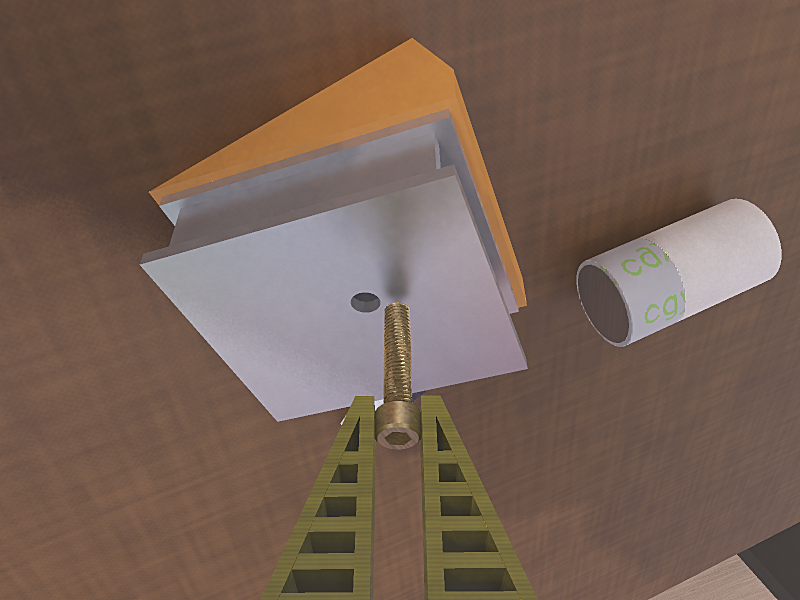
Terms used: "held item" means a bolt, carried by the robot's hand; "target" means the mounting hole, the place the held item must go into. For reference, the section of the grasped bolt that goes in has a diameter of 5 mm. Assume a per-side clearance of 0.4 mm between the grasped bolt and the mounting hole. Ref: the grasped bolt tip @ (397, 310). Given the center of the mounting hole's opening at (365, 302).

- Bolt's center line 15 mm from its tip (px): (397, 374)
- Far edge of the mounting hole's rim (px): (365, 312)
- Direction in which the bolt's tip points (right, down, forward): [-0.01, -0.74, 0.67]
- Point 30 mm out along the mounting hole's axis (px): (360, 439)
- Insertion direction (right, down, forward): [-0.01, -0.74, 0.67]
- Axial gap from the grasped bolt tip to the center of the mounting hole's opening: 2.4 mm
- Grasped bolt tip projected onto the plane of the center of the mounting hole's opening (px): (397, 300)
